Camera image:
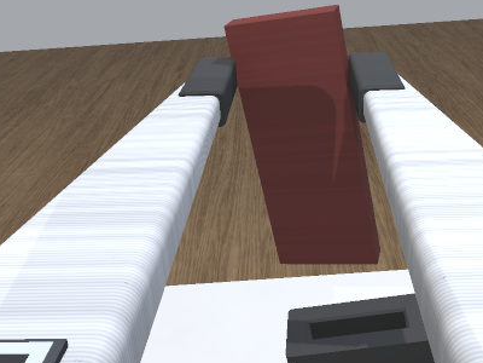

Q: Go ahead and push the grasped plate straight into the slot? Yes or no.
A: No. Roll the grasped plate 13° anticlockwise, as seen from its back end. Shift the grasped plate 3.7 mm to the right and 0.6 mm away from the viewer. Then slide it straight in.

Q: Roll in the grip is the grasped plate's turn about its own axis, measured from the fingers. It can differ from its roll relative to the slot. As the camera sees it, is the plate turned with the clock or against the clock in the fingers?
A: with

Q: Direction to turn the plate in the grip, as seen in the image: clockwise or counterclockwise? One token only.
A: counterclockwise
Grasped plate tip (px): [329, 257]
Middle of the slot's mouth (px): [356, 323]
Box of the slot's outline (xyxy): [308, 309, 406, 338]
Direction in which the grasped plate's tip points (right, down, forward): [0.20, 0.93, 0.32]
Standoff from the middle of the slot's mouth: 23.8 mm
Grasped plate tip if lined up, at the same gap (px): [342, 254]
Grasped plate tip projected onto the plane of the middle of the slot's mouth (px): [344, 327]
